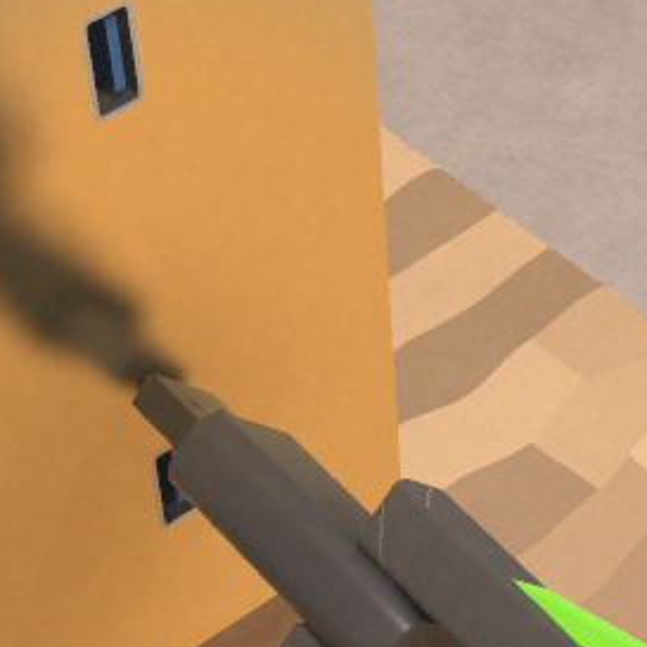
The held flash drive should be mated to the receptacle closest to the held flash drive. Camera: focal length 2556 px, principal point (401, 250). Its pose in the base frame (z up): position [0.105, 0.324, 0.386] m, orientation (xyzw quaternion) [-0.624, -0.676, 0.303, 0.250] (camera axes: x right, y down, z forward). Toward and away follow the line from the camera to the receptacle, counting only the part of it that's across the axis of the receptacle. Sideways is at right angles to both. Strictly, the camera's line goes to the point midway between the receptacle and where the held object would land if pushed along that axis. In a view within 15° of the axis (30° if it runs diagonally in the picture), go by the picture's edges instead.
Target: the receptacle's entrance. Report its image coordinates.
(176, 482)
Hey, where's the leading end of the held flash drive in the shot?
(172, 397)
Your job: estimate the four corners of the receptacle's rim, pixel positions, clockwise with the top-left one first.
(154, 458), (188, 437), (198, 504), (165, 525)
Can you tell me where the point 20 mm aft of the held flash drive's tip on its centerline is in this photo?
(268, 495)
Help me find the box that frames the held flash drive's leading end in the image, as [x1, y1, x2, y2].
[129, 371, 213, 423]
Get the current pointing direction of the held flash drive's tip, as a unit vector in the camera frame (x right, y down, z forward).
[-0.61, -0.52, 0.60]
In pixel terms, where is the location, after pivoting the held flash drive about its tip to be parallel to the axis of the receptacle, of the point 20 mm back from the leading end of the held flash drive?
(274, 494)
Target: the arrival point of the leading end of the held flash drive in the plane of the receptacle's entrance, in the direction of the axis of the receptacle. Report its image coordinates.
(162, 388)
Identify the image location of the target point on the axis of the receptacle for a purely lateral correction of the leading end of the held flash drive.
(186, 491)
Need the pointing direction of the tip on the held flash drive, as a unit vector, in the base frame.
[-0.73, -0.68, -0.01]
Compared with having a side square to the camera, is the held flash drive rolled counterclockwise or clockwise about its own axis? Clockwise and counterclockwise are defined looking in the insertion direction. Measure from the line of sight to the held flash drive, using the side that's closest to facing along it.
Counterclockwise
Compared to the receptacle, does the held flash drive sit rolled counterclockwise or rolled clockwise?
Counterclockwise
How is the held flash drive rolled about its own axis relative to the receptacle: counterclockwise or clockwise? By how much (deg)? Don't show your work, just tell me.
42 deg counterclockwise
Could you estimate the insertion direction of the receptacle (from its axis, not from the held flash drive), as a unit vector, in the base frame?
[-0.71, -0.71, 0.00]
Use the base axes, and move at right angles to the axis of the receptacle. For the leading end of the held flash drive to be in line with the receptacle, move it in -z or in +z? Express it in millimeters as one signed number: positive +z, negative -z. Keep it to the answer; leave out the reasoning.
-16.9
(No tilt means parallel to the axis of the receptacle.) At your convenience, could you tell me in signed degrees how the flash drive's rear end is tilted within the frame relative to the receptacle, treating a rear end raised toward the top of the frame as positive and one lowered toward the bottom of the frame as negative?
-2°
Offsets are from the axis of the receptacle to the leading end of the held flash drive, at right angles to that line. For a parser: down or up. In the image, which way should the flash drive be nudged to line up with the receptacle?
down
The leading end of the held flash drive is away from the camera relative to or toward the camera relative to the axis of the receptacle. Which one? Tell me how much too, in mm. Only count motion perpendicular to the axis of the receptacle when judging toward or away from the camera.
15.4 mm toward
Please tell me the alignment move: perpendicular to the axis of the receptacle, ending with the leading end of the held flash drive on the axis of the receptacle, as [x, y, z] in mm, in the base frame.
[0.0, 0.0, -16.9]
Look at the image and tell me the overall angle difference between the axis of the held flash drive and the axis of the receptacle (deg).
2
